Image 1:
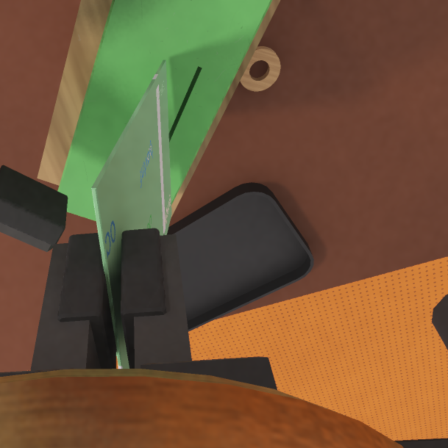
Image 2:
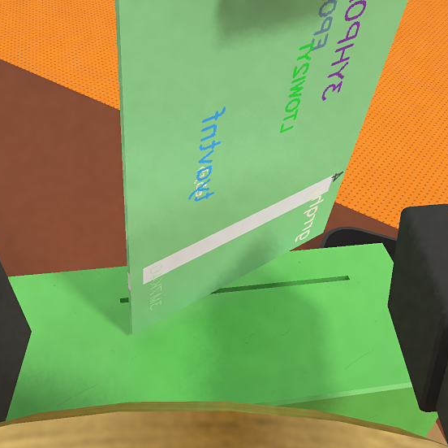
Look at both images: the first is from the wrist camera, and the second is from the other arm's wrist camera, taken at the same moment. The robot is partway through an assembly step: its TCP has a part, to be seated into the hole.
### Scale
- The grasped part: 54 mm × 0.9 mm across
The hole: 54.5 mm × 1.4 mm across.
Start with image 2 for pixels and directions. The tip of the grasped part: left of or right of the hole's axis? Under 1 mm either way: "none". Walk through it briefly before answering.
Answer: Tip at [233, 279], hole at [238, 288]
Gap along the axis ≈ 3.4 mm
Pushed straight in, it lands at [232, 289]
Its miss has a component of 5.7 px left
Scale that way ≈ 4.33 px/mm
Offset = 5.7 / 4.33 = 1.3 mm
Answer: left

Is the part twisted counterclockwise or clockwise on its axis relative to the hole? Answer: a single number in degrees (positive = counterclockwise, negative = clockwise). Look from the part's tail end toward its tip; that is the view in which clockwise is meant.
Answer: 25

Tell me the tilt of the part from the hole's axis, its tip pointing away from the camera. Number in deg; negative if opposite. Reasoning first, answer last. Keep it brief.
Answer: Tip at [233, 279]
50 mm back along its center line: [270, 93]
If it were straight, that would be at [261, 68]
The difference has a component of 20.5 px closer to the camera
At about 2.93 px/mm, that's 20.5 / 2.93 = 7.0 mm
Its tail end leans asin(7.0 / 50) = 8° that way, so its tip points farther from the camera
Answer: 8

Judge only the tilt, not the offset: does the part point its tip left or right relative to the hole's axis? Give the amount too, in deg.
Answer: left, 2°

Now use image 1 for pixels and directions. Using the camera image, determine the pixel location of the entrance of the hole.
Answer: [166, 144]

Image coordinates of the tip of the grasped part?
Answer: [168, 144]

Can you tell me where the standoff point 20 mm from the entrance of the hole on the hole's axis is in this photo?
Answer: [166, 171]

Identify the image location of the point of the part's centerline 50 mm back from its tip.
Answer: [142, 219]

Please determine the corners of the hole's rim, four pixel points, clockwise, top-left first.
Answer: [196, 69], [200, 70], [142, 204], [138, 203]

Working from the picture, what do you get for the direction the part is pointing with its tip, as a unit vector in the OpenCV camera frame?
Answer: [0.20, -0.61, 0.76]

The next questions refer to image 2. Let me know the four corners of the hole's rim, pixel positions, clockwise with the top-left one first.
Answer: [123, 298], [344, 275], [346, 280], [124, 302]

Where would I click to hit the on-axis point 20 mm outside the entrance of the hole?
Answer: [247, 222]

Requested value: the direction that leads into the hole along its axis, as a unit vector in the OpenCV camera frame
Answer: [-0.06, 0.69, 0.72]

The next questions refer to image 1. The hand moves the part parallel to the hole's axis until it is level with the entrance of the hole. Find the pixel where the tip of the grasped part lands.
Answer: [168, 140]

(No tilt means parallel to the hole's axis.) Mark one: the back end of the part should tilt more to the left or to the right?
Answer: right

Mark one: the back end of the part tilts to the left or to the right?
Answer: left

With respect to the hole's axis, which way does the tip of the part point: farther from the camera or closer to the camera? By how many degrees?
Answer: farther, 3°

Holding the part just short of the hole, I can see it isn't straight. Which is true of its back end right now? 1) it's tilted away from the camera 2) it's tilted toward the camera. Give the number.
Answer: 2
